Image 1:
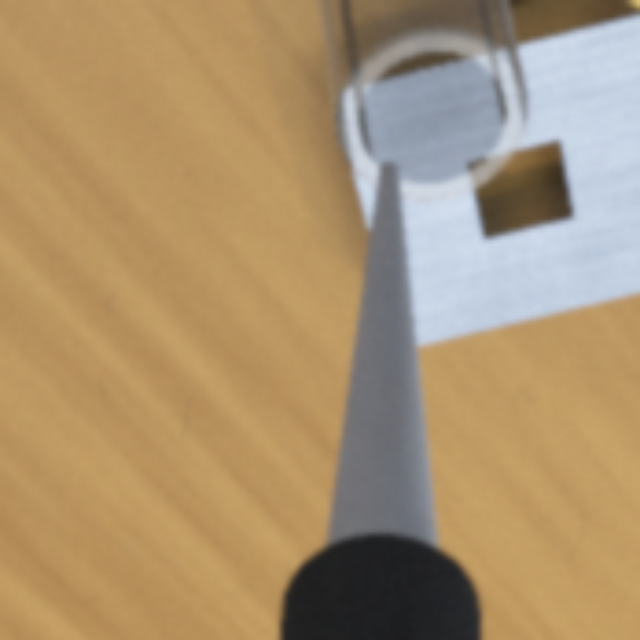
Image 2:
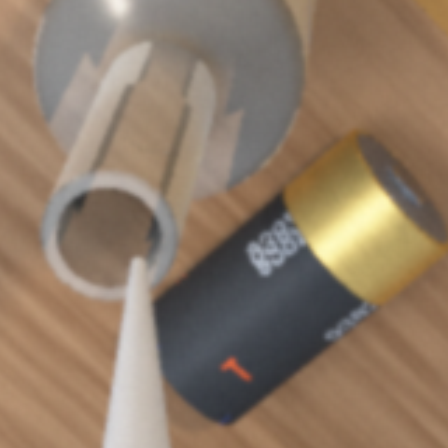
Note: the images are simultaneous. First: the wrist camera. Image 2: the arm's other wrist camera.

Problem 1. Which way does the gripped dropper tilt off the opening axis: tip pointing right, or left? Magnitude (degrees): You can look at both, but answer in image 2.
8° left
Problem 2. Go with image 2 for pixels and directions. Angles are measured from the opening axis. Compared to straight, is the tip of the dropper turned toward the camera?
Yes
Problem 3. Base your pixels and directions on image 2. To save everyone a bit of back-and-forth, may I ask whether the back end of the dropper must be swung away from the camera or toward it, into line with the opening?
Toward
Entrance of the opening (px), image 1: (432, 119)
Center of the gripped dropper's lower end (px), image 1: (389, 171)
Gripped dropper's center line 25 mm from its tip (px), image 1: (385, 364)
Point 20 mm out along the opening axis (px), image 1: (462, 287)
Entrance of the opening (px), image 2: (108, 238)
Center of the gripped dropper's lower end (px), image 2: (139, 263)
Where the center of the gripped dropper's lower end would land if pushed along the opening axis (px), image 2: (145, 241)
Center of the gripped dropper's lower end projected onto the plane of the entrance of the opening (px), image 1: (380, 119)
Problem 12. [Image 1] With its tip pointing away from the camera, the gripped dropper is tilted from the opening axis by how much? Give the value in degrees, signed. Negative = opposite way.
7
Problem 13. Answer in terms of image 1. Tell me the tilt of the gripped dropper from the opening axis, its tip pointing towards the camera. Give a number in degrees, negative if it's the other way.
-7
